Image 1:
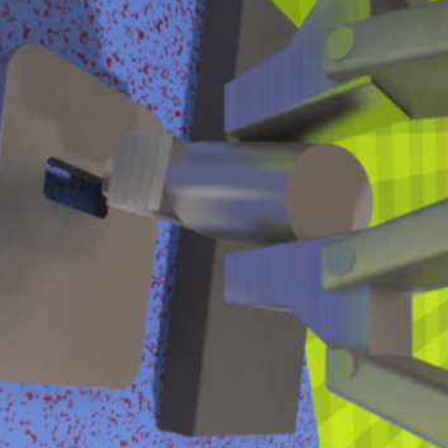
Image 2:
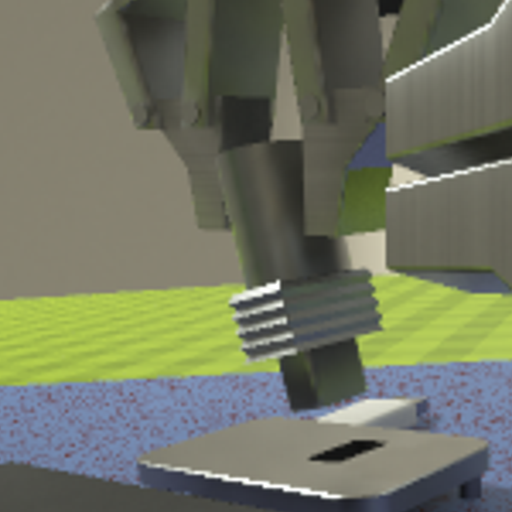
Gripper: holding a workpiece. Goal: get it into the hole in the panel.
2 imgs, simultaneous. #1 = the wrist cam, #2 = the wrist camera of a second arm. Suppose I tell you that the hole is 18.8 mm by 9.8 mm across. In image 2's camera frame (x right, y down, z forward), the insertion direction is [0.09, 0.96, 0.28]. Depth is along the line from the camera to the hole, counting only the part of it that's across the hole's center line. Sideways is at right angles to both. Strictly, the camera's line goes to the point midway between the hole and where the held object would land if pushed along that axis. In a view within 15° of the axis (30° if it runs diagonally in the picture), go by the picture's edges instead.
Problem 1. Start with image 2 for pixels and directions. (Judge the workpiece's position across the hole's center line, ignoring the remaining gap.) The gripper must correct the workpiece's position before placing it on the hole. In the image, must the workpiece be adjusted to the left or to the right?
To the right

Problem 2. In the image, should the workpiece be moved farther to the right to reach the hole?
Yes

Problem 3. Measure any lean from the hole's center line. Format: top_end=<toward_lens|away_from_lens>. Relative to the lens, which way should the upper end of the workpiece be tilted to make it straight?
top_end=toward_lens

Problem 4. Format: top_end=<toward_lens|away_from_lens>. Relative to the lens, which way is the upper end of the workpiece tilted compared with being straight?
top_end=away_from_lens

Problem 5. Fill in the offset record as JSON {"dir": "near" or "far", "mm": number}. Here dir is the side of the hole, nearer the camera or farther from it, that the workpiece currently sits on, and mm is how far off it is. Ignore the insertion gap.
{"dir": "near", "mm": 5.7}

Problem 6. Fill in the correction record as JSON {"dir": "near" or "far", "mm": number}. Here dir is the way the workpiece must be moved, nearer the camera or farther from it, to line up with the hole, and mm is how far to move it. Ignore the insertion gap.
{"dir": "far", "mm": 5.7}

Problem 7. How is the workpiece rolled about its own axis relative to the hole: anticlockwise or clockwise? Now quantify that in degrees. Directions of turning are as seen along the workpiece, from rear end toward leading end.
anticlockwise, 4°

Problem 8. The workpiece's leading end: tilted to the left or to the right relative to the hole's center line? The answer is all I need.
right

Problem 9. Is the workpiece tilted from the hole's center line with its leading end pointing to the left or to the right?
right
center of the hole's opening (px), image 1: (78, 189)
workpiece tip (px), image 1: (133, 184)
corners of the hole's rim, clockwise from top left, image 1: (47, 154), (111, 182), (106, 220), (42, 197)
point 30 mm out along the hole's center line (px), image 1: (168, 171)
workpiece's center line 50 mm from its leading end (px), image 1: (317, 201)
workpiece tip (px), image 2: (330, 402)
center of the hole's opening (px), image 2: (348, 450)
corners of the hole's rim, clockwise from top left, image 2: (304, 458), (358, 438), (390, 442), (337, 463)
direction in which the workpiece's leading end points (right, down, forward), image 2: [0.23, 0.96, 0.15]
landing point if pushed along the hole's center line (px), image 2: (335, 458)
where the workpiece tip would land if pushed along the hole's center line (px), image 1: (99, 190)

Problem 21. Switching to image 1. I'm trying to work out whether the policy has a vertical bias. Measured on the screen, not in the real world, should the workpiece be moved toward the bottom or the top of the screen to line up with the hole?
Top

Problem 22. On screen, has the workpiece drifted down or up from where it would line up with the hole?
Down

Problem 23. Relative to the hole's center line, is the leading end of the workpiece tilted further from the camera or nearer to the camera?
further

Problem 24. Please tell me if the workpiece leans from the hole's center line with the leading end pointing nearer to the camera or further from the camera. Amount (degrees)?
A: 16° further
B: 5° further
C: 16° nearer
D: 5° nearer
B
